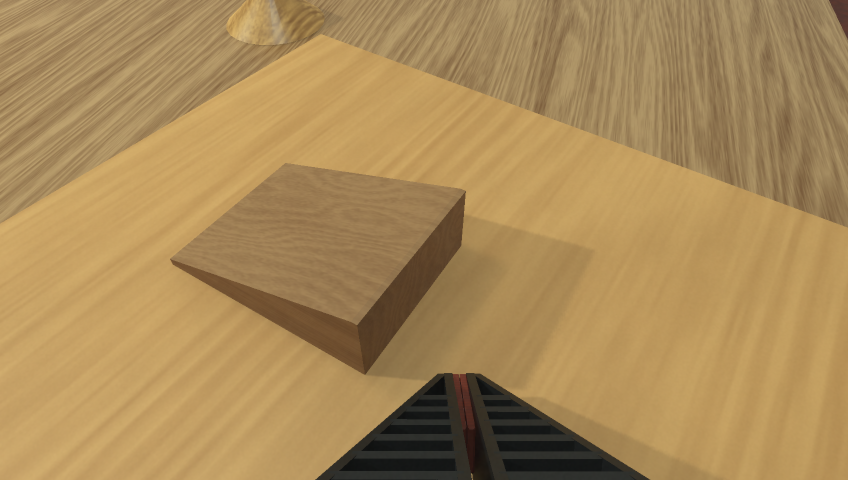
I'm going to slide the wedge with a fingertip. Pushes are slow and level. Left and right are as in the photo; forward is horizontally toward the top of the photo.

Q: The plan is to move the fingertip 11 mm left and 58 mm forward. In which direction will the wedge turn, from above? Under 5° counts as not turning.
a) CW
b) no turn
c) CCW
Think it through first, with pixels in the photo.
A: The push goes from (458, 392) to (420, 235).
In the photo, it goes mostly up.
The center of mass is at (341, 249). Projected to the push's height, it's at (342, 256).
The push's line passes right of the center of mass.
Pushing up, right of the center of mass, turns it counterclockwise.
Answer: c
